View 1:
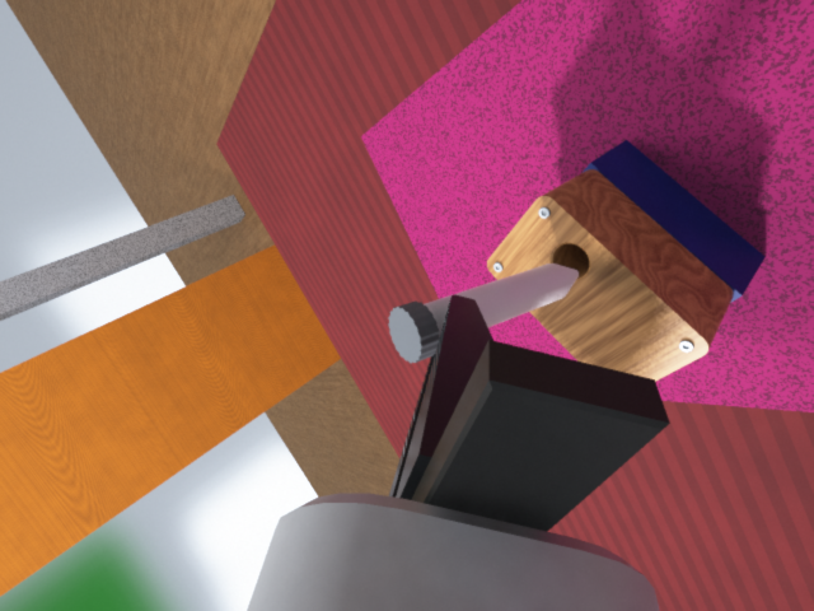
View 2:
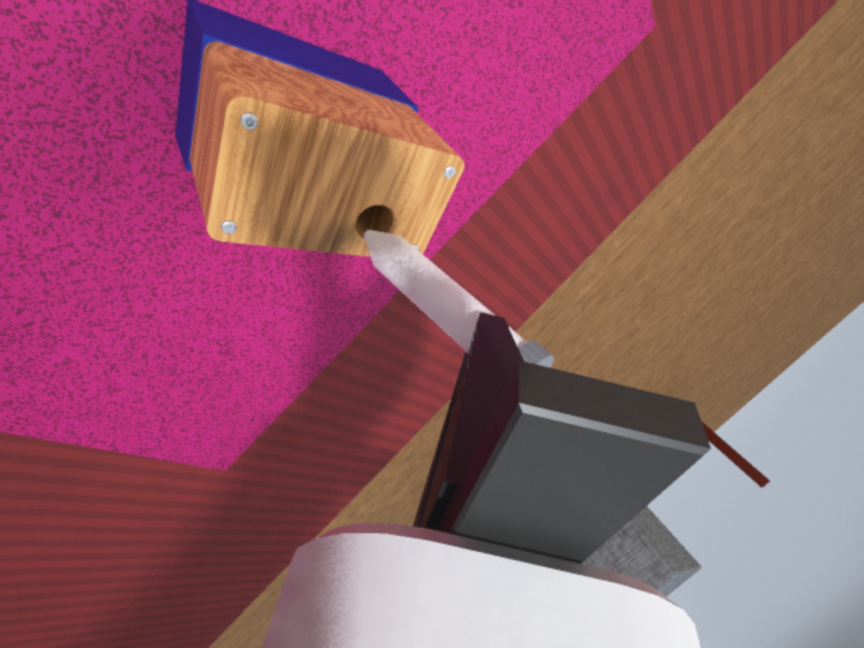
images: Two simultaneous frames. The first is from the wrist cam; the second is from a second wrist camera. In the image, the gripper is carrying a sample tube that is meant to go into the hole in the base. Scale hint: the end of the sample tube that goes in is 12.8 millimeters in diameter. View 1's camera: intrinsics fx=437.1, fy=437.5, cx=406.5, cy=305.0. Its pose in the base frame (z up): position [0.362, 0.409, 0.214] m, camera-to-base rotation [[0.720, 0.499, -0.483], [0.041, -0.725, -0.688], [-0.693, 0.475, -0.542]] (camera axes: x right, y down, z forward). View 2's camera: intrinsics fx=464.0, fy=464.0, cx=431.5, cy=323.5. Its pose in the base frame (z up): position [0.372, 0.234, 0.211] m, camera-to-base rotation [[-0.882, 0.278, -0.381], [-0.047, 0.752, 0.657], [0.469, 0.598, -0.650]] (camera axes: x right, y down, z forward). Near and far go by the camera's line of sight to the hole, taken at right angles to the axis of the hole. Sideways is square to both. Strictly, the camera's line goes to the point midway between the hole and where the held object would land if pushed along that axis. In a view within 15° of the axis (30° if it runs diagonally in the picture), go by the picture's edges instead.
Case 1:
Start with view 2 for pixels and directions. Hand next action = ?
Swing the sample tube's tail end 13° to the left and 8° toward the viewer, pivoting on its tip. Move the sample tube 0.39 cm to the right and 0.23 cm away from the viewer. Then push it straight in.
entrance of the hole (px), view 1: (569, 262)
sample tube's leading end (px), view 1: (575, 273)
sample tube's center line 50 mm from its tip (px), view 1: (467, 312)
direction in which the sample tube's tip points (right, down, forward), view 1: [0.83, -0.26, 0.50]
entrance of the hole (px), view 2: (375, 224)
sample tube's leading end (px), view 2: (367, 234)
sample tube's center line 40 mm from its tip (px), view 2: (448, 305)
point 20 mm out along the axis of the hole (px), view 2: (397, 259)
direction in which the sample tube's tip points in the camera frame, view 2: [-0.65, -0.60, 0.47]
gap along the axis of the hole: 0.51 cm
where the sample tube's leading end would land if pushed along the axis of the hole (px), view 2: (362, 225)
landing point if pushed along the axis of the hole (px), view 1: (580, 268)
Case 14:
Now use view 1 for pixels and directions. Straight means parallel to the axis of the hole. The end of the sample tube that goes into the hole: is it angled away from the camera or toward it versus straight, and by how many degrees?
Toward the camera, 5°
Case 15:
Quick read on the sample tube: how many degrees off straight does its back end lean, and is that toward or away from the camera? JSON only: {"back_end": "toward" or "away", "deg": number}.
{"back_end": "away", "deg": 5}
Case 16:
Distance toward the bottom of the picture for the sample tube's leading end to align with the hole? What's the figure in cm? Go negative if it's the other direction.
-0.43
